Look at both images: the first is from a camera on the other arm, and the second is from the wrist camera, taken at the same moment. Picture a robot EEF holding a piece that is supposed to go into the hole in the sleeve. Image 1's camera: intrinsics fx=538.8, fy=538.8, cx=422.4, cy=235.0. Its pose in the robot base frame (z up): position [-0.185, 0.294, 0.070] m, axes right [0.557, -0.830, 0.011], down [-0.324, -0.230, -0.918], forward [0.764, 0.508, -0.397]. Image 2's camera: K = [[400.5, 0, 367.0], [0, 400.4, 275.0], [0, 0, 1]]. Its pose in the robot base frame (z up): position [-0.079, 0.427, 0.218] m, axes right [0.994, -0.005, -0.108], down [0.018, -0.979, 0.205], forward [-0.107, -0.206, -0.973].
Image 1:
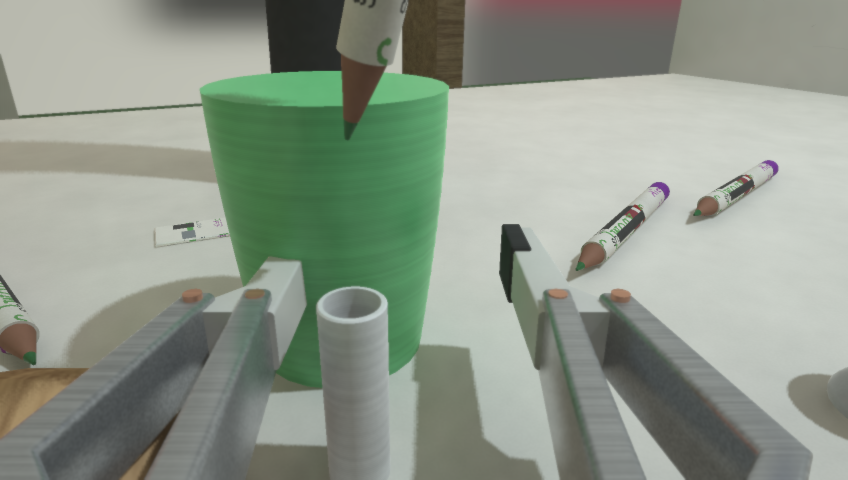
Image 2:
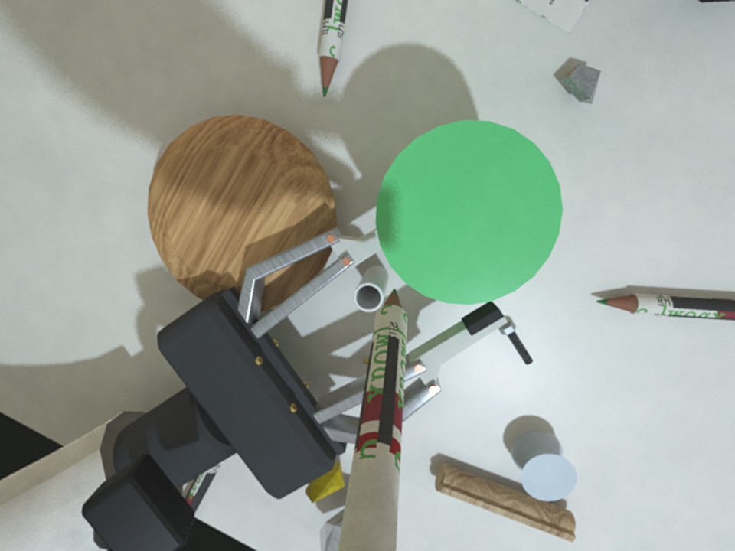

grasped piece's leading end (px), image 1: (347,139)
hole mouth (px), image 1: (352,302)
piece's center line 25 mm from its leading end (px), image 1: (368,38)
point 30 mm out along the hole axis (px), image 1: (346,182)
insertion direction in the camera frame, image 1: [-0.01, 0.92, 0.40]
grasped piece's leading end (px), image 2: (394,289)
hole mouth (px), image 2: (368,297)
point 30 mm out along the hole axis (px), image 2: (361,313)
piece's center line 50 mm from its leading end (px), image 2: (386,365)
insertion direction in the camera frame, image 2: [0.11, -0.21, 0.97]
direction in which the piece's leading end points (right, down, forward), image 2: [0.11, -0.51, 0.85]
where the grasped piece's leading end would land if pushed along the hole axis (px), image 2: (397,274)
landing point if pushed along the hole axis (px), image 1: (352,264)

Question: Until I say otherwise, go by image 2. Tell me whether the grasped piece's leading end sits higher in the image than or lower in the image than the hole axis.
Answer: higher

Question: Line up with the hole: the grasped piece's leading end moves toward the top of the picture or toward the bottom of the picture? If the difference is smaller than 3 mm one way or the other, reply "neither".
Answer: down

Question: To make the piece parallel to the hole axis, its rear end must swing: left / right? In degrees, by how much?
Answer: right, 1 deg

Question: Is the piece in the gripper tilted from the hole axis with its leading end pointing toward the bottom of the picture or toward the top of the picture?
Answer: up
